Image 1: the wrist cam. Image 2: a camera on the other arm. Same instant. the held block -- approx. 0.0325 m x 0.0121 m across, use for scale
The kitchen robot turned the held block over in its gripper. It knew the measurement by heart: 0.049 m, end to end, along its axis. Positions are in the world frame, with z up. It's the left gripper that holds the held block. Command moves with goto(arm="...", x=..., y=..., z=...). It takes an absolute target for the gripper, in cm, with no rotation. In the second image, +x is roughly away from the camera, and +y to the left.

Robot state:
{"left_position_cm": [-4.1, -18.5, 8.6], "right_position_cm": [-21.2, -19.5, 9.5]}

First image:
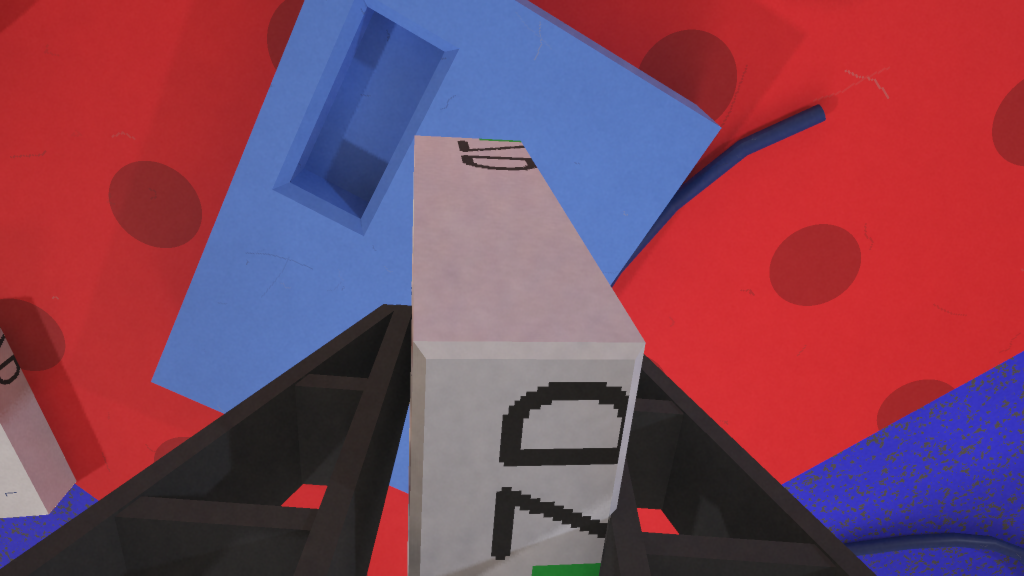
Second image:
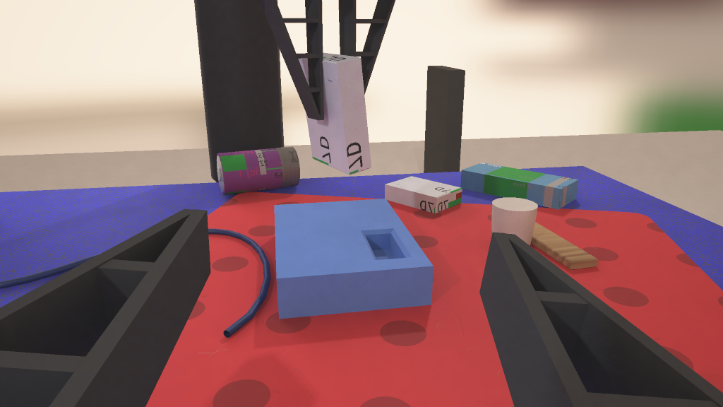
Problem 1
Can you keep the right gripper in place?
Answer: goto(arm="right", x=-21.2, y=-19.5, z=9.5)
